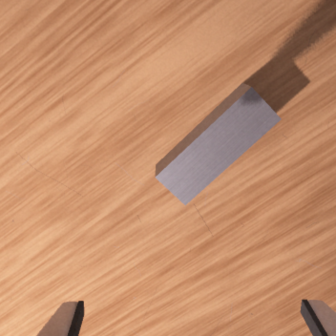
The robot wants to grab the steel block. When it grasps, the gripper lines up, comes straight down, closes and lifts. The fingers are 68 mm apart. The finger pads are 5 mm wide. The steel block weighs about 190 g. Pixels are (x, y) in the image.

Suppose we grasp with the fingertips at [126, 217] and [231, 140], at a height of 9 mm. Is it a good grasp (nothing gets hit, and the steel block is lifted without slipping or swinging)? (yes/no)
no
